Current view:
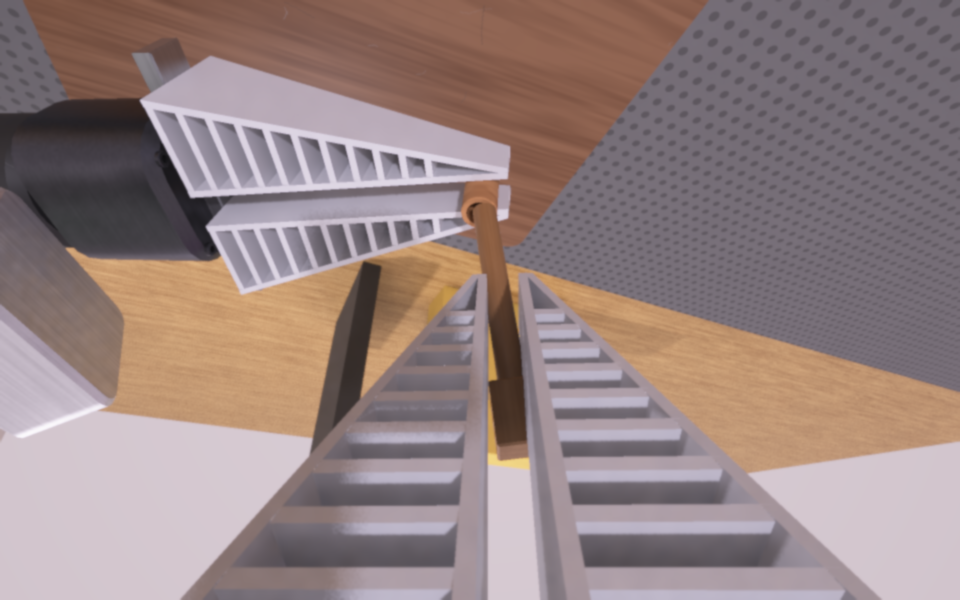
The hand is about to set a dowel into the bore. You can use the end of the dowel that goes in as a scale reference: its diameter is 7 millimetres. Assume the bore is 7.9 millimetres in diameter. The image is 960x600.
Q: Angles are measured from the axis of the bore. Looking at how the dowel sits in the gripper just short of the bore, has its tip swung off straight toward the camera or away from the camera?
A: Its tip has swung 12° toward the camera.
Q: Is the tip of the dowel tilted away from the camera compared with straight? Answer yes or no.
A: no
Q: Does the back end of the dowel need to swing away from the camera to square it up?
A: No
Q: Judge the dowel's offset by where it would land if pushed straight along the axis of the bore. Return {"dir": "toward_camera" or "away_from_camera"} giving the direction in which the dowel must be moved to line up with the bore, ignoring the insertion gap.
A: {"dir": "away_from_camera"}
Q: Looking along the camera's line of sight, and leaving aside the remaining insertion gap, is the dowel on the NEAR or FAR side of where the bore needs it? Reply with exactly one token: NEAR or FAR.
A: NEAR
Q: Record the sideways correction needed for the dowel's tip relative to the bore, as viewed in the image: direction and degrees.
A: Right, 10°
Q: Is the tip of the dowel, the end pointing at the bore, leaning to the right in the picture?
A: No
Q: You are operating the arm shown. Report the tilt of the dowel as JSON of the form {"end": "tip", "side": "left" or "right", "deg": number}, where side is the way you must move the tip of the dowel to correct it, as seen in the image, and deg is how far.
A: {"end": "tip", "side": "right", "deg": 10}
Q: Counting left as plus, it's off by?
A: -1.5 mm
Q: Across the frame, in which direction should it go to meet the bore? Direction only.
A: left
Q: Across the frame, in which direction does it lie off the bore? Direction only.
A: right
